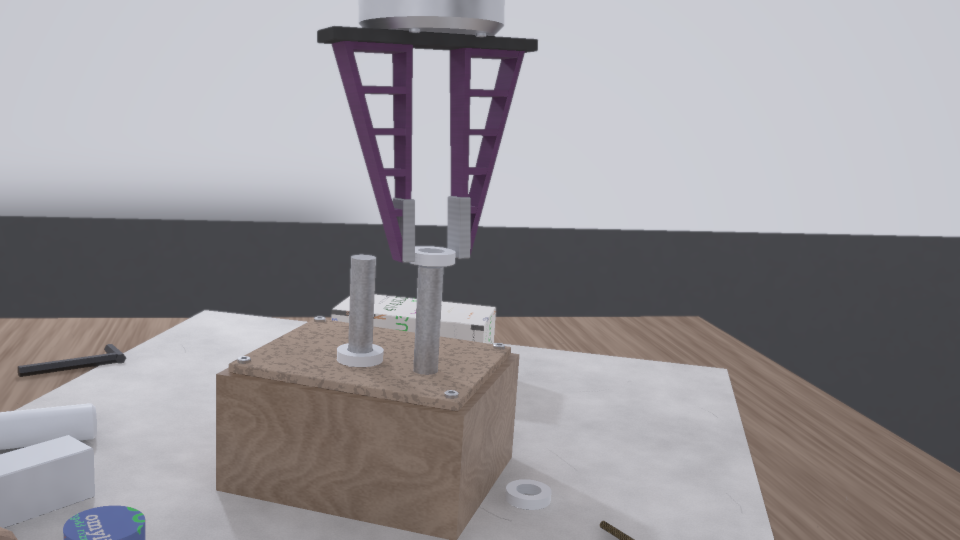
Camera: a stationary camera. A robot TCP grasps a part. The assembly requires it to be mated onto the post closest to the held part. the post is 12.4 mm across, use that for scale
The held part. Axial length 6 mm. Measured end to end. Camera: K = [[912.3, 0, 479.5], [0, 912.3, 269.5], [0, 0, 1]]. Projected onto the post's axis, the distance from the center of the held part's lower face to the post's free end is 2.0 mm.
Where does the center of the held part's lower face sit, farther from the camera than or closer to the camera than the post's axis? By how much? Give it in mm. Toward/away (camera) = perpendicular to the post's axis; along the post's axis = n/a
Hard to tell from this view: somewhere between 8.0 mm closer and 2.0 mm farther. I'd look again from closer, or from another side.

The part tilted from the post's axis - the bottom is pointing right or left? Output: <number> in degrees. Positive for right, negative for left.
-0.4
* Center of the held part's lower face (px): (430, 262)
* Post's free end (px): (431, 265)
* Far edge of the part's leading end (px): (431, 257)
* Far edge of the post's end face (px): (431, 263)
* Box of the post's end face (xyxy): [418, 263, 443, 268]
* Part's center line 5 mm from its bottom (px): (431, 252)
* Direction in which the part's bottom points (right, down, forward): [-0.07, 0.98, 0.19]
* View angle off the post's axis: 77.6 degrees
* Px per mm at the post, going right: 2.0
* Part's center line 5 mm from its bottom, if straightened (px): (431, 252)
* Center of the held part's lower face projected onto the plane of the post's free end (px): (430, 265)
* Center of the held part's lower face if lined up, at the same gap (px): (431, 262)
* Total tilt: 1.5 degrees
